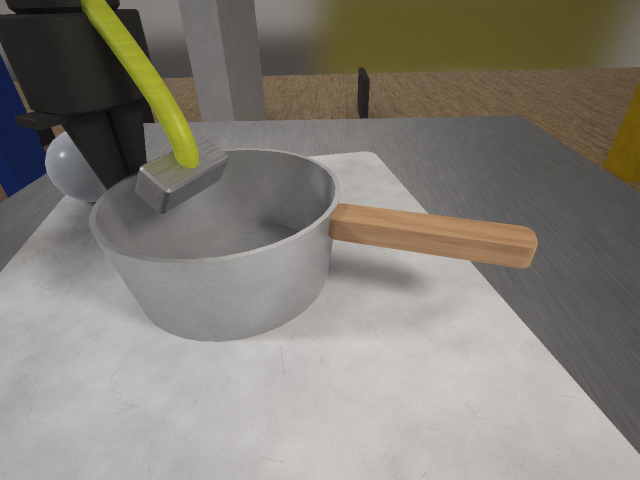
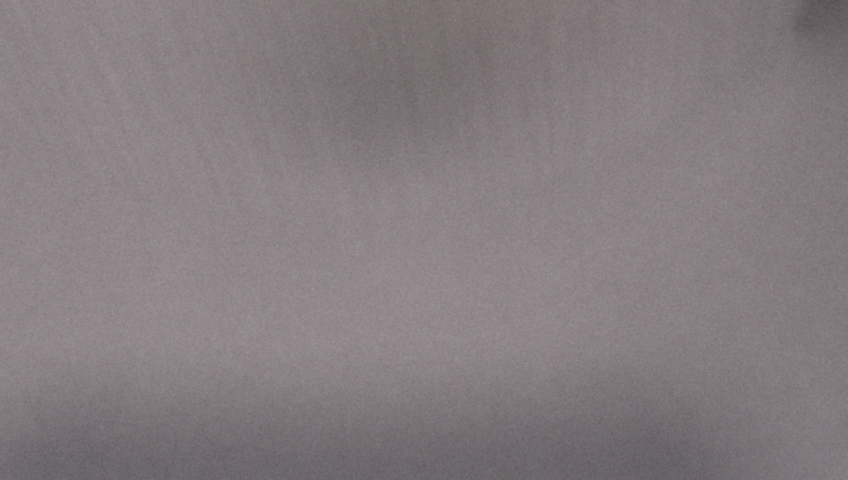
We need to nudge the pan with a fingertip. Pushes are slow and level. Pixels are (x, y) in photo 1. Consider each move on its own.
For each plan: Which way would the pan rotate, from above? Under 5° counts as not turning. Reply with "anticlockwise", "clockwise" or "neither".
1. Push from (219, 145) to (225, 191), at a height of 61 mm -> neither
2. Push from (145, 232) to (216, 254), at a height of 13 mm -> neither
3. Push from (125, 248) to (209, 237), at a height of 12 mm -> clockwise
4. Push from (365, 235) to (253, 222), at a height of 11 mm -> anticlockwise
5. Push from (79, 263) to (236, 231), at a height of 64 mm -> anticlockwise
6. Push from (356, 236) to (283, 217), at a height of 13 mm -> anticlockwise
